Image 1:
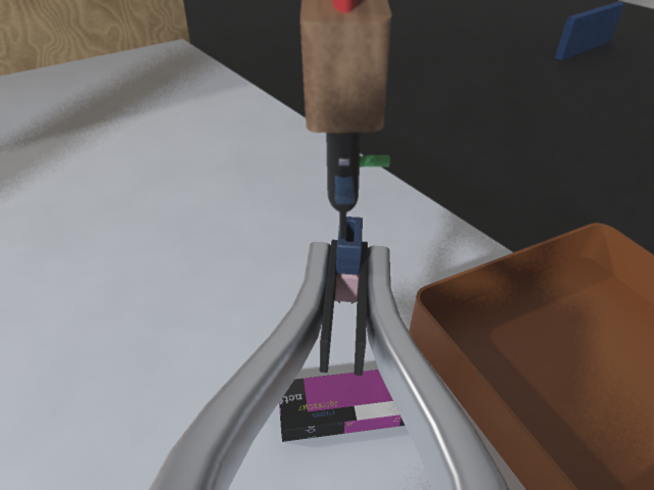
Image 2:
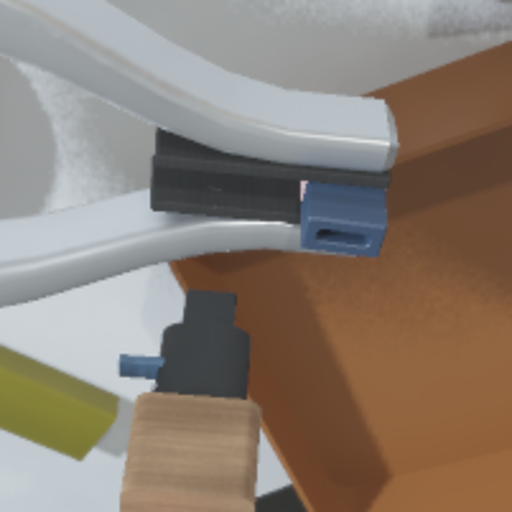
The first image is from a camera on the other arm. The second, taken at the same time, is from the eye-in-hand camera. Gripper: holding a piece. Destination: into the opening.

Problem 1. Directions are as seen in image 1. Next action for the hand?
Twist the piece 4.9 degrees clockwise, as seen from its rear end. Move the piece 2 mm right and 21 mm to the far side. Then push it straight in.
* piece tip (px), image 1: [342, 227]
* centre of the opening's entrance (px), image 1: [350, 230]
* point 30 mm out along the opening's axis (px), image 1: [357, 133]
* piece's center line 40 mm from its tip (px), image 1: [344, 38]
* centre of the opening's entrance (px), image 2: [343, 238]
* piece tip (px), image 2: [211, 294]
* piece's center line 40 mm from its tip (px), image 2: [189, 493]
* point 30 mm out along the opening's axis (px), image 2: [346, 372]
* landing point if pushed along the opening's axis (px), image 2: [217, 213]
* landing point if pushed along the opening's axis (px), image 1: [339, 286]
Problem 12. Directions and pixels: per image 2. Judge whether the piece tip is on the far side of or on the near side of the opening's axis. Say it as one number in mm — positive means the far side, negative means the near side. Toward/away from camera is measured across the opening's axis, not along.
-5
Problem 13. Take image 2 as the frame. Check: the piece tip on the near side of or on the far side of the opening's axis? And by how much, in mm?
near side, 5 mm
